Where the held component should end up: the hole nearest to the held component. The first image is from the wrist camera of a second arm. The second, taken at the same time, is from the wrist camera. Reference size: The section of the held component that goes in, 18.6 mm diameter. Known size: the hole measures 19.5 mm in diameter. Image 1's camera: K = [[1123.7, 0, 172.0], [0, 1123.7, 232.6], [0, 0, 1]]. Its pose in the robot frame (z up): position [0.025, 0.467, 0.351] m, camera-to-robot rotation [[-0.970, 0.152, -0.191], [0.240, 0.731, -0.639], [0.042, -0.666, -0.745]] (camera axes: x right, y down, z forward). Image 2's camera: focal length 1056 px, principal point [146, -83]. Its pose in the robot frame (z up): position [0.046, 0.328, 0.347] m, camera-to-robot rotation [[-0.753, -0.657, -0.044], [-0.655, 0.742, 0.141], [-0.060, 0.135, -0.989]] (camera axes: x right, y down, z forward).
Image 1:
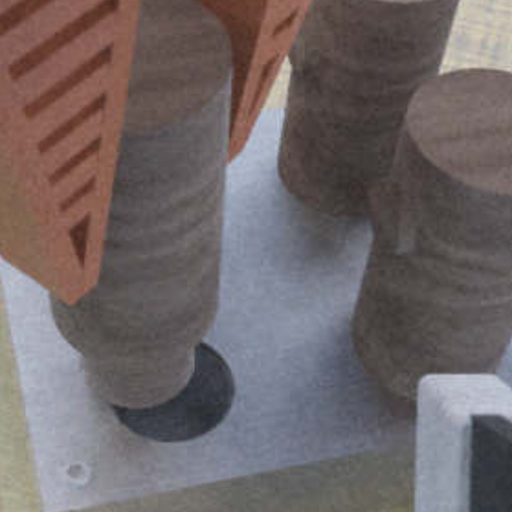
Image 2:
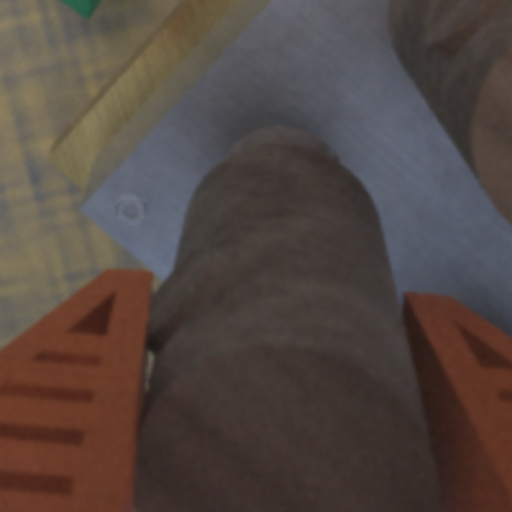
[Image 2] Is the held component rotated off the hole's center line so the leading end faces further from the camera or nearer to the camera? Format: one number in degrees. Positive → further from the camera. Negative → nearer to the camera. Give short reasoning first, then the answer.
Leading end at [281, 186]
50 mm back along its center line: [282, 380]
If it were straight, that would be at [316, 384]
The difference has a component of 8.2 px nearer to the camera
At about 9.62 px/mm, that's 8.2 / 9.62 = 0.9 mm
Its rear end leans asin(0.9 / 50) = 1° that way, so its leading end points further from the camera
So: 1

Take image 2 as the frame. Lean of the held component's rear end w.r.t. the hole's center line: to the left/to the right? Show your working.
Leading end at [281, 186]
50 mm back along its center line: [282, 380]
If it were straight, that would be at [316, 384]
The difference has a component of 32.7 px to the left
At about 10.31 px/mm, that's 32.7 / 10.31 = 3.2 mm
Its rear end leans asin(3.2 / 50) = 4° that way, so its leading end points to the right
So: Left

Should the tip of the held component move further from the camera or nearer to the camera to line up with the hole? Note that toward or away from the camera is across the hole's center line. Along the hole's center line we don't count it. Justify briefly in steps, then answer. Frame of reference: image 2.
Image 2: leading end at [281, 186], hole at [280, 224]
Image 1: leading end at [137, 360], hole at [170, 385]
Let g be the gap along the axis, d the offset away from image 2's camera, and s the offset to the right in image 2
s ≈ 1.1 mm
In image 2 it looks -5.2 mm out along the axis: 0.41 g + 0.91 d - 0.01 s = -5.2
In image 1 it looks 3.6 mm out along the axis: 0.56 g - 0.31 d + 0.77 s = 3.6
Solving: g = 1.4 mm, d = -6.3 mm
So: Further

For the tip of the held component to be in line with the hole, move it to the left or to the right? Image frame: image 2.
Left
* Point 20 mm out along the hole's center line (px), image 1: [175, 309]
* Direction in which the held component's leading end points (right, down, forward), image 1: [0.00, 0.63, 0.78]
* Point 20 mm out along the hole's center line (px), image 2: [290, 290]
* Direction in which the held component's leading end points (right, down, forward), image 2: [0.12, -0.13, 0.98]
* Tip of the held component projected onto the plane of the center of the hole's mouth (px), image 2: [281, 182]
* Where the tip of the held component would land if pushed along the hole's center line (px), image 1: [137, 366]

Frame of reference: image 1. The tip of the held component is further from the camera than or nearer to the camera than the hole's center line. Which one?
Further

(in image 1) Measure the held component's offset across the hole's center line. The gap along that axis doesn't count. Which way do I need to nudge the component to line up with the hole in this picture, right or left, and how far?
Right, 5.4 mm

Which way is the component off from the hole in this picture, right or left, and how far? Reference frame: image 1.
Left, 5.4 mm
